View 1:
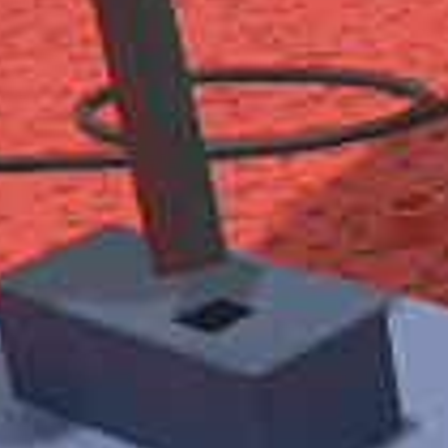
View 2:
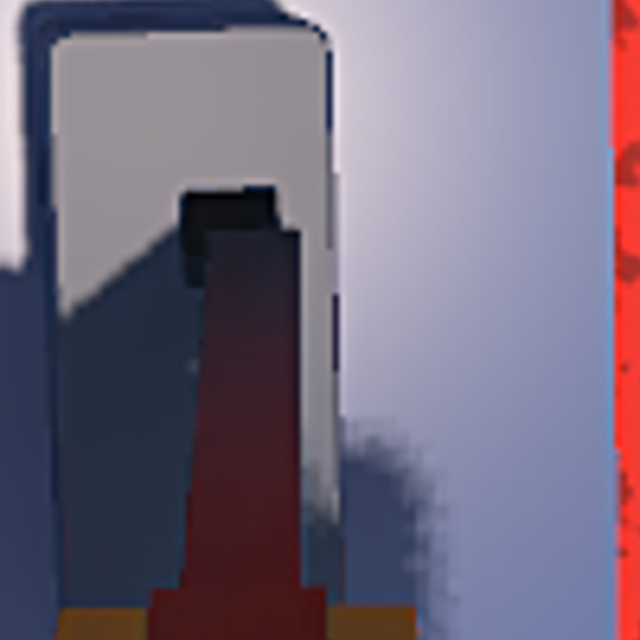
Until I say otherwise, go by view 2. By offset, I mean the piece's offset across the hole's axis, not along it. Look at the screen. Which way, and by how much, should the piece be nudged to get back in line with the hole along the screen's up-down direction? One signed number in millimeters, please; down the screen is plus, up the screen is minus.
-1.6 mm
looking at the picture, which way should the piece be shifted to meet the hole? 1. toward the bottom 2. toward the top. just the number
2
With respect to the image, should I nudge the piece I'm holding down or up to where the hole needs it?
up
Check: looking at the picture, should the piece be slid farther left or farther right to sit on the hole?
Farther left
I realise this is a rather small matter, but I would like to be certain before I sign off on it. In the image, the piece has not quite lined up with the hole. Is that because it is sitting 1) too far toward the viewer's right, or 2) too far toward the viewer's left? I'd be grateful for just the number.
1
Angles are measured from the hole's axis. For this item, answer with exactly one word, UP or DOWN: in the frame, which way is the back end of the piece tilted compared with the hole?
DOWN
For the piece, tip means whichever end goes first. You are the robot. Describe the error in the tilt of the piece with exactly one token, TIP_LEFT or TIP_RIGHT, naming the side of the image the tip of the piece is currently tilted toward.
TIP_RIGHT
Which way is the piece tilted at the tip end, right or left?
Right
